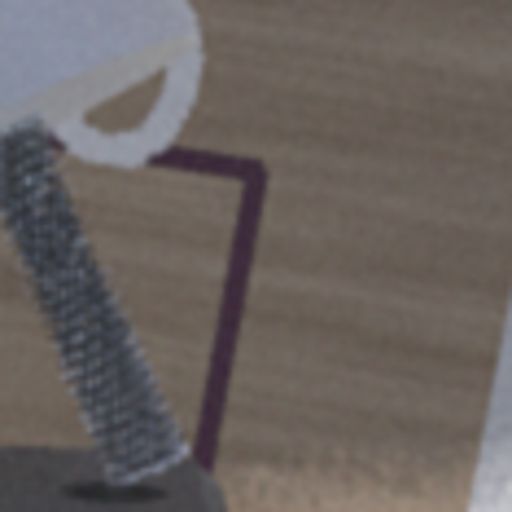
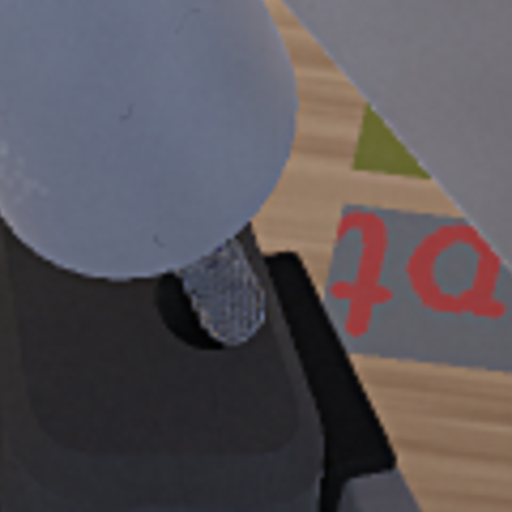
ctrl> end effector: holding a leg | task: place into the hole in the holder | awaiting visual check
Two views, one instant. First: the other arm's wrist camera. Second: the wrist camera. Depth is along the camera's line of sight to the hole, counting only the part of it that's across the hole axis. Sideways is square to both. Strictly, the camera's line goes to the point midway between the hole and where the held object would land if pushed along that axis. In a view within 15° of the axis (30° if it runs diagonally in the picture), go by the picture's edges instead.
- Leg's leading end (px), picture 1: (149, 467)
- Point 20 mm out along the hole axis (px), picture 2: (214, 116)

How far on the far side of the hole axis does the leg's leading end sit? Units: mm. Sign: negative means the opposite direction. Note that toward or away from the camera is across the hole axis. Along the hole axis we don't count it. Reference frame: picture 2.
-0.8
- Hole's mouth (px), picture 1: (113, 492)
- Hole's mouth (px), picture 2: (198, 307)

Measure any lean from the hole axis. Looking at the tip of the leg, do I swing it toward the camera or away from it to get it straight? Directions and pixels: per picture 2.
Toward

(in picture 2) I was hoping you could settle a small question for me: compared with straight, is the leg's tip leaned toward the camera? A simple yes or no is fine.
No
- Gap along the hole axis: 2.1 mm
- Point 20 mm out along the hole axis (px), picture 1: (123, 189)
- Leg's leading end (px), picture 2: (232, 308)
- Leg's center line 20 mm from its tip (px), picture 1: (25, 184)

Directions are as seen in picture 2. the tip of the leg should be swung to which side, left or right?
left
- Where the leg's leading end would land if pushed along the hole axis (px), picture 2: (230, 327)
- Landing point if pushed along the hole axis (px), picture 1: (147, 498)

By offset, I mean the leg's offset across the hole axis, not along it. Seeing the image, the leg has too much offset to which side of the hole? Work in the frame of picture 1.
The right

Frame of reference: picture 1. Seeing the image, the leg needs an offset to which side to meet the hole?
The left
